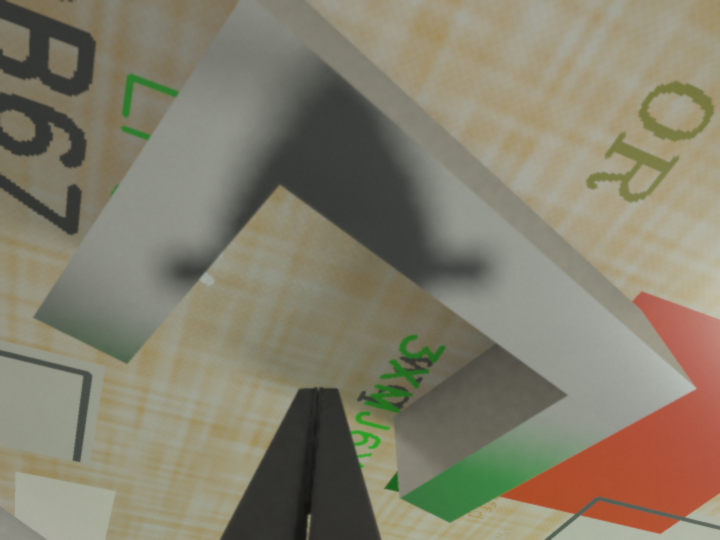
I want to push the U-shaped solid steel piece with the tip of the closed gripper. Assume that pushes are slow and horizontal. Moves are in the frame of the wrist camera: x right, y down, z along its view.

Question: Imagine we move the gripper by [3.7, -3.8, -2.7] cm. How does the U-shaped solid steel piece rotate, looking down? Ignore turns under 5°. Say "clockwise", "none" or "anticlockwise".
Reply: none

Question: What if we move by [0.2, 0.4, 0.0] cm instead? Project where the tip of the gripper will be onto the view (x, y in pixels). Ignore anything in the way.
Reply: [328, 411]

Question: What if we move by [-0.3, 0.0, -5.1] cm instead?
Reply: [264, 482]
